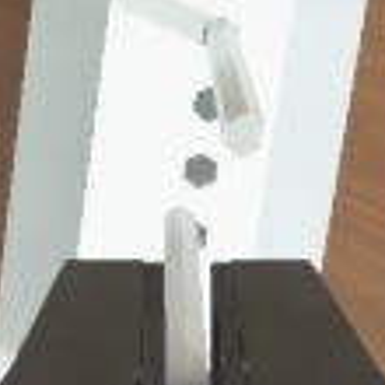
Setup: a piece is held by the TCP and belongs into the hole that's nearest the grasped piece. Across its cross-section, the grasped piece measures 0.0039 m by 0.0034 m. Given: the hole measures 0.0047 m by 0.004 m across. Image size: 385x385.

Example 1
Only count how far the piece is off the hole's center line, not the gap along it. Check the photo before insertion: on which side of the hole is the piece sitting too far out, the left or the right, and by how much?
The left, 2.7 mm
